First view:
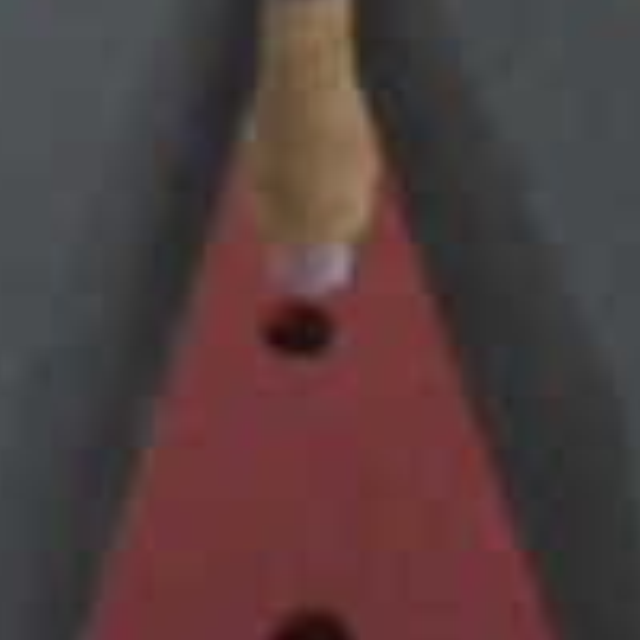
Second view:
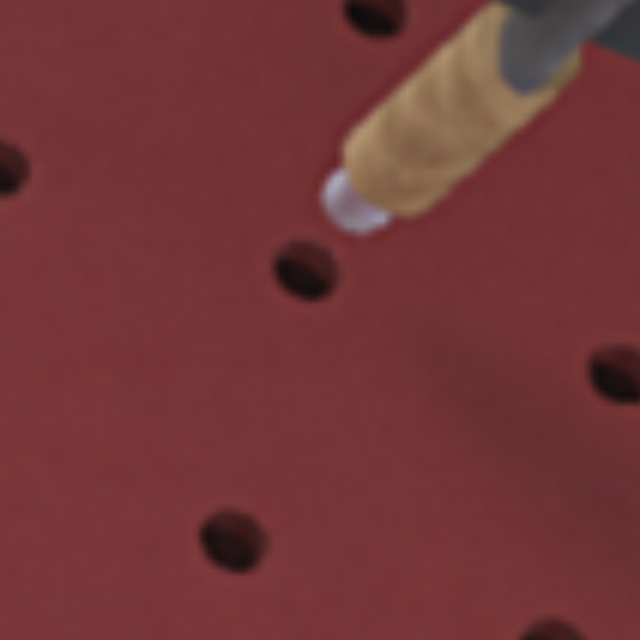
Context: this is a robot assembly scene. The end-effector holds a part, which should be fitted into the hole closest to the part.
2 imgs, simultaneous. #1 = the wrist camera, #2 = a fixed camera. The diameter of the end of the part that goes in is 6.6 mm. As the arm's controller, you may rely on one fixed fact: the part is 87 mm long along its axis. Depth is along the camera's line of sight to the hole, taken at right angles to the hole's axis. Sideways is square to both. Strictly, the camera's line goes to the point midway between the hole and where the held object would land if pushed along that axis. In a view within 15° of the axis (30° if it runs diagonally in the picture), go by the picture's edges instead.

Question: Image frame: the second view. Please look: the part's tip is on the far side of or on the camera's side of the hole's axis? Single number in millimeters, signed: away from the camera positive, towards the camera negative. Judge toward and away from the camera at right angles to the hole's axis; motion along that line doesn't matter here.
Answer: 2.0

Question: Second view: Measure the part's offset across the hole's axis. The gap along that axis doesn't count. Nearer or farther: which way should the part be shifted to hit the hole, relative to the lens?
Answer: Nearer

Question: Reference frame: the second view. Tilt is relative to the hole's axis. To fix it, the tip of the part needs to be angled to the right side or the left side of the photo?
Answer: It needs to be angled to the right side.

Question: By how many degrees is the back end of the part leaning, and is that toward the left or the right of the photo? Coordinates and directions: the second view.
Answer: 7°, toward the right.
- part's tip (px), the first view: [309, 266]
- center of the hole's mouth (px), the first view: [298, 328]
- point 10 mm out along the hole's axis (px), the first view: [311, 265]
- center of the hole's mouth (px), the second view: [307, 269]
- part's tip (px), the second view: [353, 203]
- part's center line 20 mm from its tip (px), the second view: [440, 124]
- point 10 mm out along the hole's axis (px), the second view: [337, 227]
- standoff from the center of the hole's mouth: 12.4 mm
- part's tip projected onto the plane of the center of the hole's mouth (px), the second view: [316, 255]
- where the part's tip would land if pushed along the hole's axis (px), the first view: [293, 344]
